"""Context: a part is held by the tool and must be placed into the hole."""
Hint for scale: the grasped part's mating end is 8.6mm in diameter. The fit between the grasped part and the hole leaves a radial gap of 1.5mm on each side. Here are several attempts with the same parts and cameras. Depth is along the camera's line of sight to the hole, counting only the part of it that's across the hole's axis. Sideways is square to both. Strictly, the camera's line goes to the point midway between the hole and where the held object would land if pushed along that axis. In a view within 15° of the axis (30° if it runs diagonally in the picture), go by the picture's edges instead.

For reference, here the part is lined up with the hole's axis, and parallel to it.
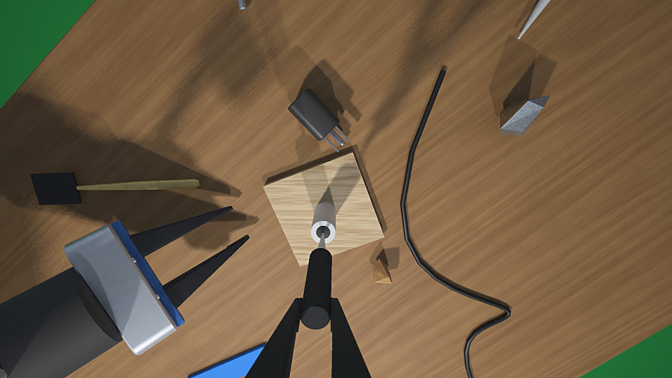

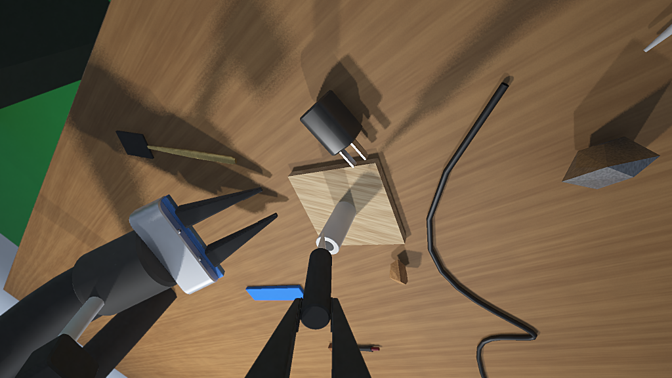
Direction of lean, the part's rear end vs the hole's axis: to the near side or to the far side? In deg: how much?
Near side, 29°
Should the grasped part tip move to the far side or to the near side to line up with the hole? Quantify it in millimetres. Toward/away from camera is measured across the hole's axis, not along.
Far side, 11.5 mm
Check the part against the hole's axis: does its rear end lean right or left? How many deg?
Right, 10°
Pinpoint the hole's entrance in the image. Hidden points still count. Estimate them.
(327,245)
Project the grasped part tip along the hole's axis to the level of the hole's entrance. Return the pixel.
(323,233)
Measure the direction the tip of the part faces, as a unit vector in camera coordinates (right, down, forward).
[0.00, -0.27, 0.96]

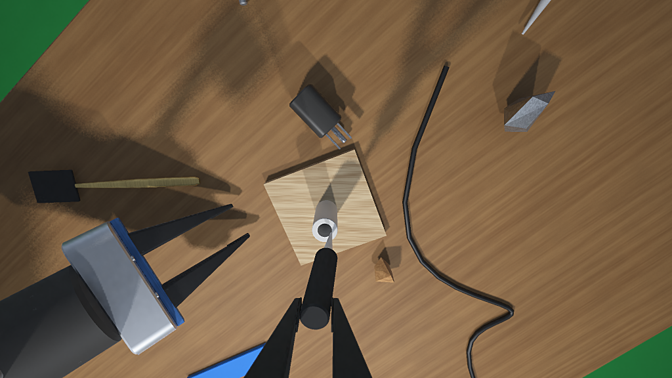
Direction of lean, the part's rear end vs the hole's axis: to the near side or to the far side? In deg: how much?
Far side, 1°
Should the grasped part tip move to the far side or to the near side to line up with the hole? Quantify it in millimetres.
Near side, 2.1 mm
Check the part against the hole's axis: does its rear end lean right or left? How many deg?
Left, 4°
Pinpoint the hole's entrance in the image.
(324,230)
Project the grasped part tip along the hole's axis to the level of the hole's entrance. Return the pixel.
(331,233)
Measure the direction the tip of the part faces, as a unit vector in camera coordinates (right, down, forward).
[0.07, -0.28, 0.96]

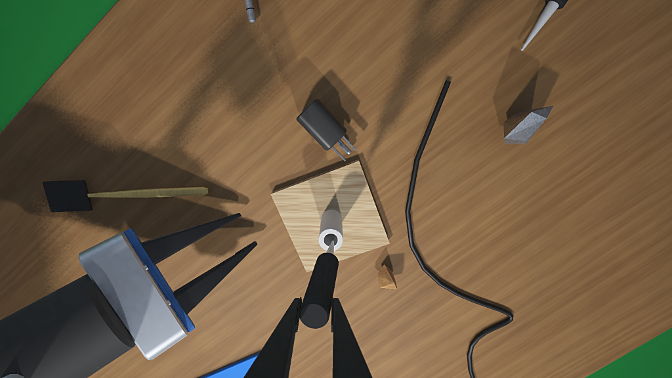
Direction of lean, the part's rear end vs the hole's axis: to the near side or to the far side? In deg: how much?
Near side, 4°
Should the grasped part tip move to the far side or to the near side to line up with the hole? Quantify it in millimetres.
Far side, 2.2 mm
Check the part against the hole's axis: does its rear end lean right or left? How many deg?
Left, 5°
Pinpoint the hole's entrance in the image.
(330,240)
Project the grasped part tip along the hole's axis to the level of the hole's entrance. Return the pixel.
(333,237)
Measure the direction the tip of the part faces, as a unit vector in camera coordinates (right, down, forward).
[0.08, -0.20, 0.98]

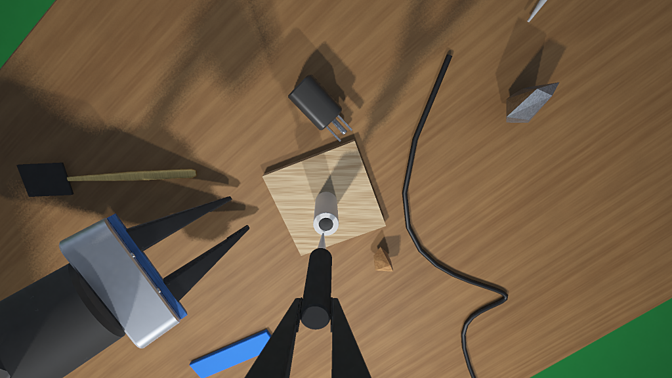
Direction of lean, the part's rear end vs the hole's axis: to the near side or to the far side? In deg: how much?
Near side, 4°
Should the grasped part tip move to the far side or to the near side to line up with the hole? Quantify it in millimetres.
Near side, 7.6 mm
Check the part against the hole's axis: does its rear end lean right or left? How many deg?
Left, 2°
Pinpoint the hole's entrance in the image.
(326,224)
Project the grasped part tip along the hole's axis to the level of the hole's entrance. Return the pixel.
(323,232)
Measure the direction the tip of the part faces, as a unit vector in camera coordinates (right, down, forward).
[0.00, -0.27, 0.96]

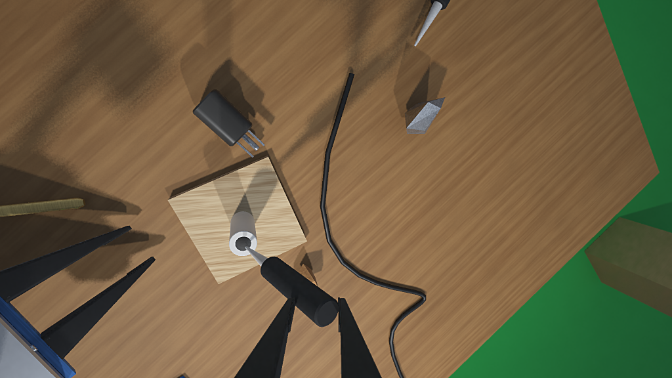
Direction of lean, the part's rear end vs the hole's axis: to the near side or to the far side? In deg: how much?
Near side, 2°
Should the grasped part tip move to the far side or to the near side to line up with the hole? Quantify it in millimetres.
Near side, 1.7 mm
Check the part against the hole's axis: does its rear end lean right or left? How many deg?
Right, 22°
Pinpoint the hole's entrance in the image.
(243,243)
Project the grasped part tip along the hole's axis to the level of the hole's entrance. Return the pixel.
(246,245)
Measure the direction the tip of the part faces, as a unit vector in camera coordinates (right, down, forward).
[-0.61, -0.19, 0.77]

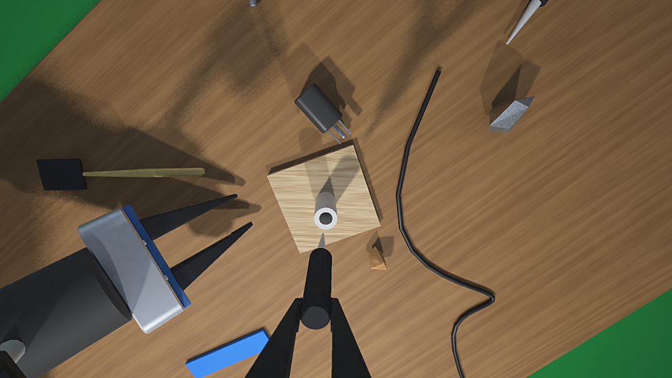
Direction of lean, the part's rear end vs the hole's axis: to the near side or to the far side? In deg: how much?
0°
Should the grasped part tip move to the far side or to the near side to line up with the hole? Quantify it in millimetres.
Near side, 4.4 mm
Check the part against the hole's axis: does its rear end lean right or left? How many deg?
Left, 2°
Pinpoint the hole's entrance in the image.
(325,218)
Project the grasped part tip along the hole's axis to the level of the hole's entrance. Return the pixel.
(323,223)
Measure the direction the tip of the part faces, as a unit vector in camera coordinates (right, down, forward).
[0.00, -0.27, 0.96]

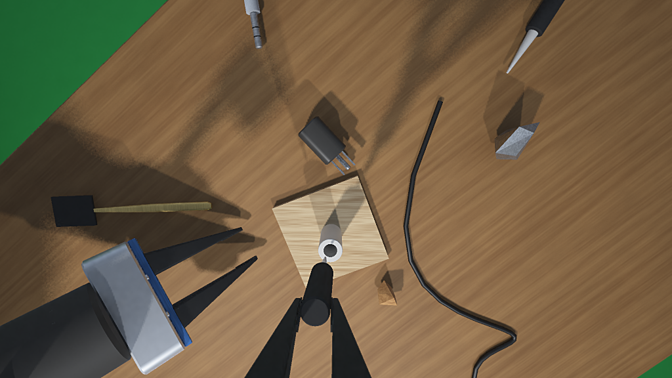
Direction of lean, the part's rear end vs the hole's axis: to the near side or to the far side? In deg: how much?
Near side, 6°
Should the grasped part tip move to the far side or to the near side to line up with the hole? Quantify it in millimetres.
Near side, 2.4 mm
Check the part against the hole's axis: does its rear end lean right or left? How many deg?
Left, 1°
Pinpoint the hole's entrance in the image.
(330,250)
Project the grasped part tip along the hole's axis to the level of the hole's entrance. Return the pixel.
(325,253)
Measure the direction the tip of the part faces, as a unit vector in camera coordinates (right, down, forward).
[0.02, -0.05, 1.00]
